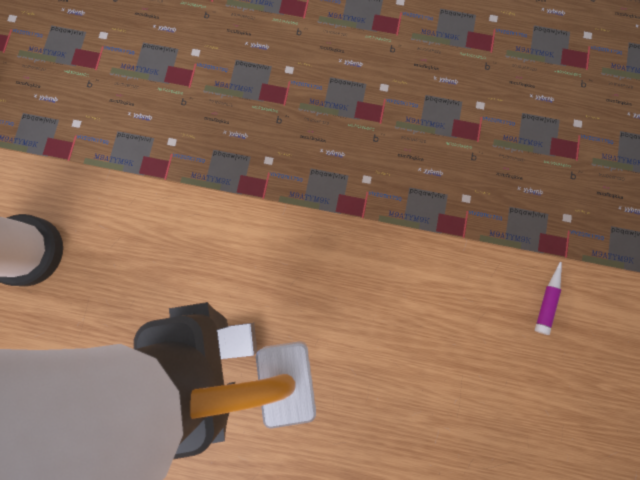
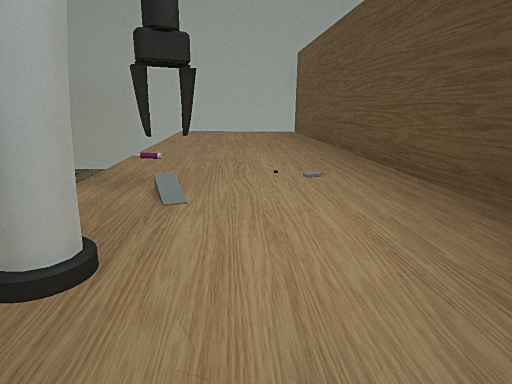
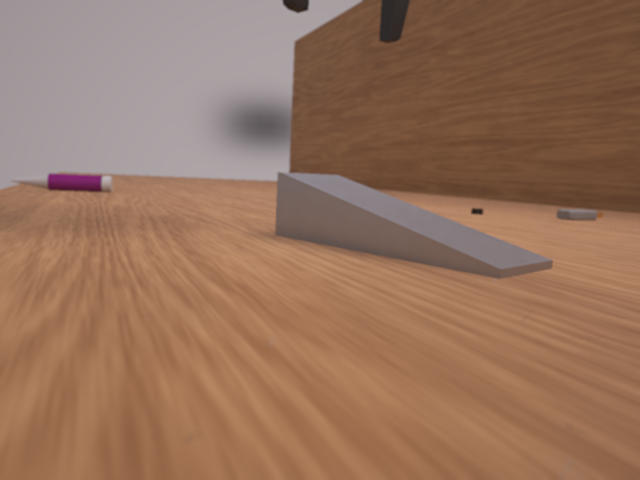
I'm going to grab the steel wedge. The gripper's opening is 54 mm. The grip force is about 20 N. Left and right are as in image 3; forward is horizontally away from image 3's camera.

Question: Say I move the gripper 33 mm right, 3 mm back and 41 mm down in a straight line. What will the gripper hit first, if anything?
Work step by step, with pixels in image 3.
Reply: Path of the gripper's tip: [347, 27] to [415, 122]
Height above the table: 95 mm to 54 mm
Nothing is in the way.
Answer: Nothing
